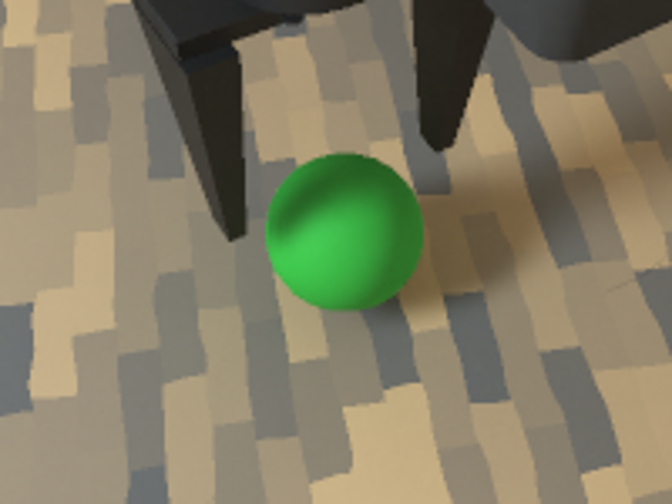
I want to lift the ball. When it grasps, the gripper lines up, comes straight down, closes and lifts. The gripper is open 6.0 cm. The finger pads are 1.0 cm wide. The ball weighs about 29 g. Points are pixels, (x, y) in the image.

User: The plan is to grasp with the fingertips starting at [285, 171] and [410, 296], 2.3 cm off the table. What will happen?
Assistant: It's held firmly, and lifts cleanly.
